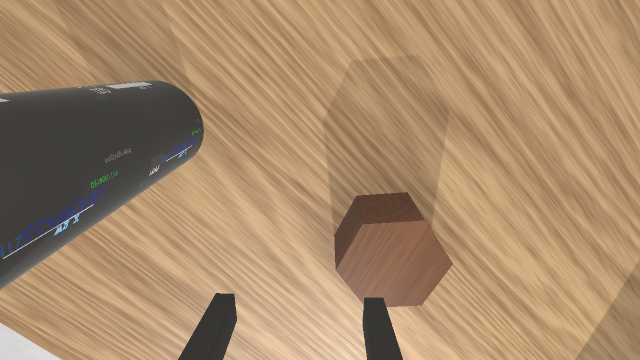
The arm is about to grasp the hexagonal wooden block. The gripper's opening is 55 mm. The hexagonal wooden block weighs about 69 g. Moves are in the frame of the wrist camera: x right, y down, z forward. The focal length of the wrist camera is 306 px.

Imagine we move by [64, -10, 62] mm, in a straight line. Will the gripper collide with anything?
Yes.
